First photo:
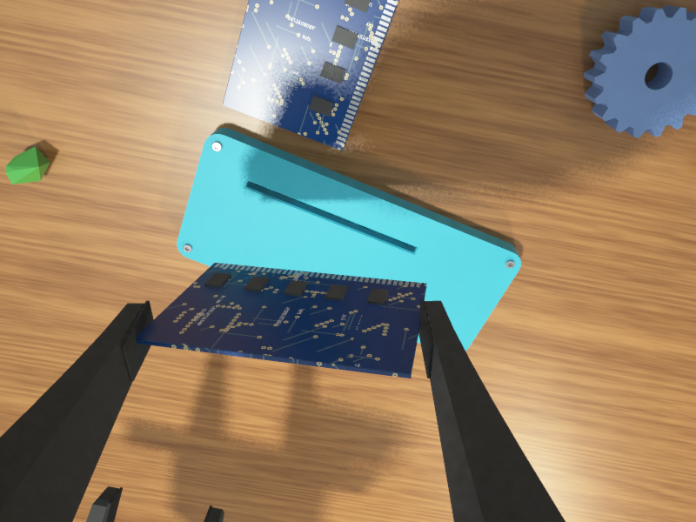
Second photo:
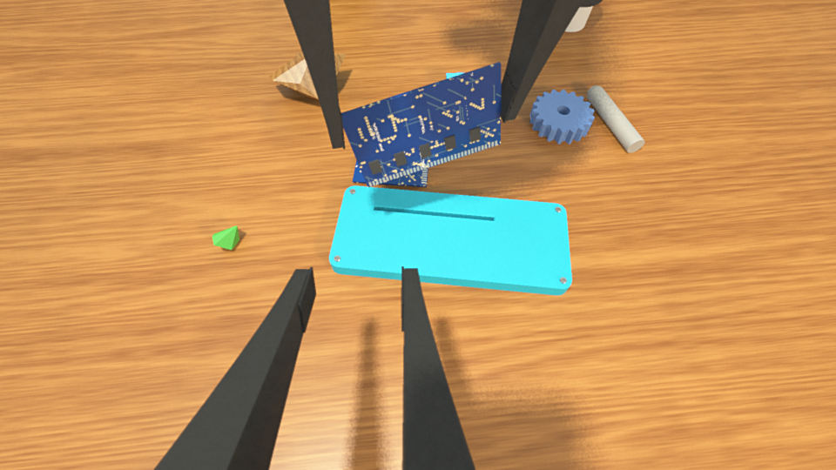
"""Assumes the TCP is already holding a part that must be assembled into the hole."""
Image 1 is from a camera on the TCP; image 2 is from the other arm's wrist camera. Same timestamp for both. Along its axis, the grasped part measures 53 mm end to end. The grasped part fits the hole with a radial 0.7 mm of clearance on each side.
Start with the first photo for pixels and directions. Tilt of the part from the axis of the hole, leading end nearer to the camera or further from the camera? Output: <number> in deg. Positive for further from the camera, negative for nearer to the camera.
2
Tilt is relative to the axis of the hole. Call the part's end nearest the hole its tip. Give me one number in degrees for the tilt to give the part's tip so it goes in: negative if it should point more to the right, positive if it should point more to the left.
+9°
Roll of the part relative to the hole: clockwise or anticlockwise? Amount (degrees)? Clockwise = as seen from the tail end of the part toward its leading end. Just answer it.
22 deg anticlockwise
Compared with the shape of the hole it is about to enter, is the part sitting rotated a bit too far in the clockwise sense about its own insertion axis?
No
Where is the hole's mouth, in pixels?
(333, 218)
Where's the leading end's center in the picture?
(317, 274)
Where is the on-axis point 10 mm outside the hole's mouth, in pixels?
(331, 227)
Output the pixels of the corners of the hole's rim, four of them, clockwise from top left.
(248, 181), (415, 247), (413, 252), (246, 187)
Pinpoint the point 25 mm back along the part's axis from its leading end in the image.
(296, 307)
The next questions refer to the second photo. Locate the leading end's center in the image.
(434, 165)
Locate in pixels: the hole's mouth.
(433, 213)
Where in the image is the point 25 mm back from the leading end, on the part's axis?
(428, 132)
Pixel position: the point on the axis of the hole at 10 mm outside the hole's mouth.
(433, 204)
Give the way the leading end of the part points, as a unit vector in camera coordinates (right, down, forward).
[0.16, 0.53, 0.83]
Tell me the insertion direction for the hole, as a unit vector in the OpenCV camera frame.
[0.00, 0.52, 0.86]
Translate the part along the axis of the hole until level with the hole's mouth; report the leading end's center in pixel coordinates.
(431, 213)
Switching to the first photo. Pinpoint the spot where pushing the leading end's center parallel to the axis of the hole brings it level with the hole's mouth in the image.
(330, 218)
